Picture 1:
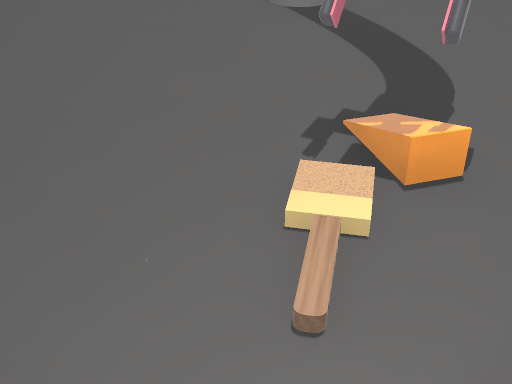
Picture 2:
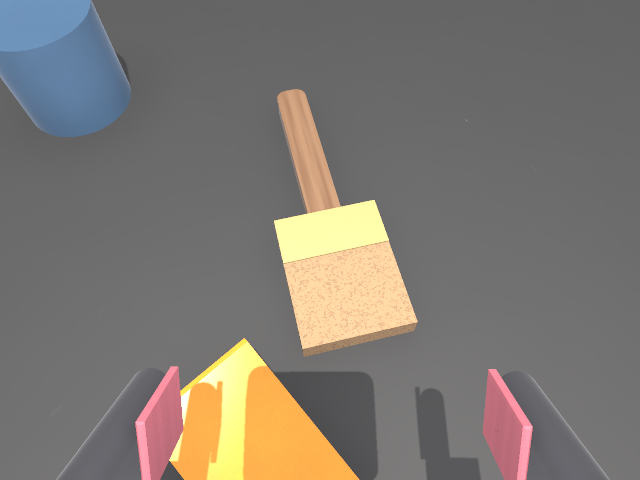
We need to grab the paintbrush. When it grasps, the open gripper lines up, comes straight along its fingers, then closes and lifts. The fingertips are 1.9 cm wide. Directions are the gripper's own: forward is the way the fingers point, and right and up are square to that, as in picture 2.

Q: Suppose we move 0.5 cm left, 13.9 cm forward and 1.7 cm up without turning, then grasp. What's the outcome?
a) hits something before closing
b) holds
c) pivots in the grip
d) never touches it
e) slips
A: b
